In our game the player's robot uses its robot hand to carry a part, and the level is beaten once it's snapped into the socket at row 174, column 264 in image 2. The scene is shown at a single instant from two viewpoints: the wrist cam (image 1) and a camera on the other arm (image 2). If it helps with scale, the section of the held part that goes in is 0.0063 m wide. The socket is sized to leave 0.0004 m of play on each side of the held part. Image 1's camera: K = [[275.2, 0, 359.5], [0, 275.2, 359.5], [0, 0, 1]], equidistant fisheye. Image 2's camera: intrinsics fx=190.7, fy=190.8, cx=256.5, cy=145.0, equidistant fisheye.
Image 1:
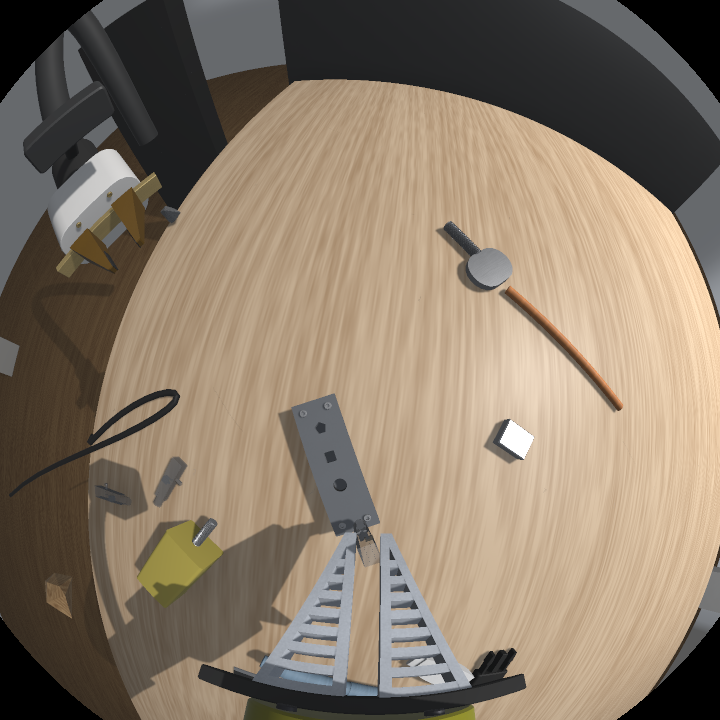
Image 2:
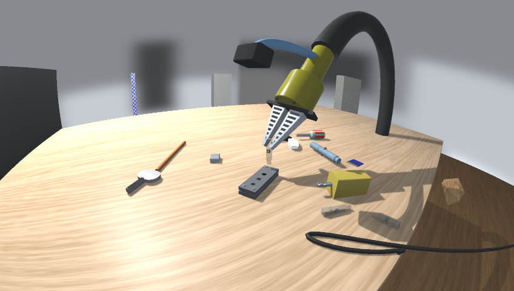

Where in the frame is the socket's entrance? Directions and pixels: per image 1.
(340, 485)
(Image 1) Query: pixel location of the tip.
(359, 524)
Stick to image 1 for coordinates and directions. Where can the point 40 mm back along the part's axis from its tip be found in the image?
(370, 555)
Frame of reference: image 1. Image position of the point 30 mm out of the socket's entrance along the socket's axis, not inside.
(336, 496)
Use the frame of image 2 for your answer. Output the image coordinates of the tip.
(269, 164)
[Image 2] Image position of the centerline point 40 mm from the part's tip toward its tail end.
(269, 139)
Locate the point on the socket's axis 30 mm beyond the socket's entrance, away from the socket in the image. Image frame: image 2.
(265, 155)
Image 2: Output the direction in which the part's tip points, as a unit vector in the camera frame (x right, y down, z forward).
[0.01, 0.96, 0.28]
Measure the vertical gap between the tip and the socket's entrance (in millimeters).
7 mm
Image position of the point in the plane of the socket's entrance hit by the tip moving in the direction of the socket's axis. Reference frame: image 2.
(268, 167)
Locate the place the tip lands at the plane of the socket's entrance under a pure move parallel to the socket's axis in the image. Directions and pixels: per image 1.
(359, 520)
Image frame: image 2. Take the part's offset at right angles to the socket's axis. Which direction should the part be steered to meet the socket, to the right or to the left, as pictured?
It should be steered to the left.
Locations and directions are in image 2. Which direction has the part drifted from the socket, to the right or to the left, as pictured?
It has drifted to the right.
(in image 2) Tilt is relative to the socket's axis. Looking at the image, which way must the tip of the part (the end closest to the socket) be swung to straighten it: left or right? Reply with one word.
left
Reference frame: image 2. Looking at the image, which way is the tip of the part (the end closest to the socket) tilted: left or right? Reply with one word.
right
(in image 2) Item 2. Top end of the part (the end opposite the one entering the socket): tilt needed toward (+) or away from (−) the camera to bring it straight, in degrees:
3°
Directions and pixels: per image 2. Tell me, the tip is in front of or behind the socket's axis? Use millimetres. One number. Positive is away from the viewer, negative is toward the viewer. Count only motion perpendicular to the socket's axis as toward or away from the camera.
22
